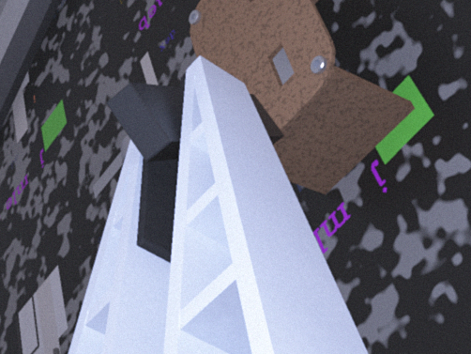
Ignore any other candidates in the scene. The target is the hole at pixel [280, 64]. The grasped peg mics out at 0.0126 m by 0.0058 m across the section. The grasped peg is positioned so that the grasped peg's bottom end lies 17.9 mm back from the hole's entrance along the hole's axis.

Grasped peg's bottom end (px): (260, 122)
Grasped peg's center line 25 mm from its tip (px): (226, 122)
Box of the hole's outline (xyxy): [267, 42, 294, 87]
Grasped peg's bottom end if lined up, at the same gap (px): (230, 42)
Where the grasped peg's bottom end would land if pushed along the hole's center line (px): (313, 143)
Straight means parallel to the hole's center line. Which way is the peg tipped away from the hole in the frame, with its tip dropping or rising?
rising
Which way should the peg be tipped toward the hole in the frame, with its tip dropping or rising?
dropping
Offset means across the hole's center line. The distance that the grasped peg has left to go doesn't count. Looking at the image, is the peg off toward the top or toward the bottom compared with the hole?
It's off toward the bottom of the image.
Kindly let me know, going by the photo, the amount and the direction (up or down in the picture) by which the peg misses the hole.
Down, 15.6 mm
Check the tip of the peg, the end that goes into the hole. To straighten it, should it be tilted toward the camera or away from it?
Toward the camera
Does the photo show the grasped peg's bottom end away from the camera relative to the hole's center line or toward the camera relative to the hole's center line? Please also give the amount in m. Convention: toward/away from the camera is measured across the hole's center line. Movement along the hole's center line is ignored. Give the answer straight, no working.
0.0260 m toward
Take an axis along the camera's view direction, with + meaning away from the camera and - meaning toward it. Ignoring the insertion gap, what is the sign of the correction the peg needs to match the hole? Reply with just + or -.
+
